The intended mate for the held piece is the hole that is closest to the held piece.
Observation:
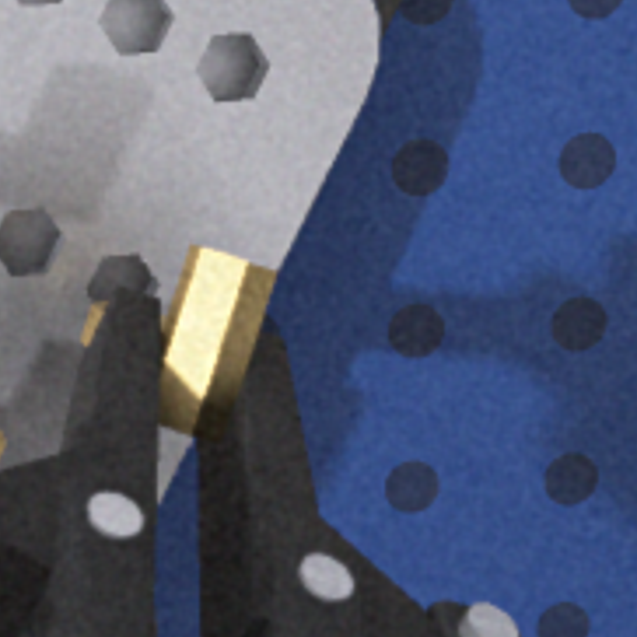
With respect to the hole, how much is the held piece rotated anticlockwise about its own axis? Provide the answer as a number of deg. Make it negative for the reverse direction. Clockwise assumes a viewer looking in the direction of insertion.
7.7
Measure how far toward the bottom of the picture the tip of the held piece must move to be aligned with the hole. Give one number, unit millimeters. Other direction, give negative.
-3.7
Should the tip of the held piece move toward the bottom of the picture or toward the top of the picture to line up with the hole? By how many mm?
up, 3.7 mm
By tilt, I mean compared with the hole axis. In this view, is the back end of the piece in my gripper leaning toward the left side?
No
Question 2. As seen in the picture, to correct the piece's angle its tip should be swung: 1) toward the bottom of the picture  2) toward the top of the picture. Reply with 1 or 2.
2
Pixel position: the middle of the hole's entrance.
(123, 287)
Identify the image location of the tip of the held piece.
(115, 330)
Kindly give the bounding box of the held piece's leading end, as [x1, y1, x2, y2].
[85, 301, 144, 360]
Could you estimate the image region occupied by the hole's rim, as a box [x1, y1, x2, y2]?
[87, 254, 158, 321]
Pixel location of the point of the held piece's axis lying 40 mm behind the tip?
(200, 388)
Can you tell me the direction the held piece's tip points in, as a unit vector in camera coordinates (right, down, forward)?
[-0.16, -0.09, 0.98]
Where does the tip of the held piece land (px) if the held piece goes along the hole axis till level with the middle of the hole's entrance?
(106, 316)
